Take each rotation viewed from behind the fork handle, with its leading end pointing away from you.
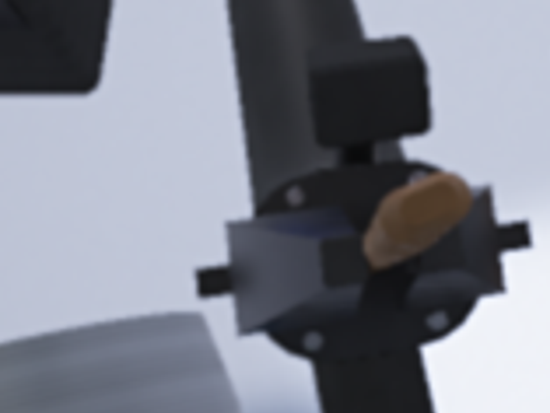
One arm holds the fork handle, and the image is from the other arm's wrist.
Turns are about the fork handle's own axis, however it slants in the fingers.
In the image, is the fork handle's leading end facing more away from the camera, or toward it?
Toward
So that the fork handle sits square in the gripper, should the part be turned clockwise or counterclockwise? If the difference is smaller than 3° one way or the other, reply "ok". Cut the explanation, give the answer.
Counterclockwise
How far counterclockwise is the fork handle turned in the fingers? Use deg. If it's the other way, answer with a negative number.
-15.9
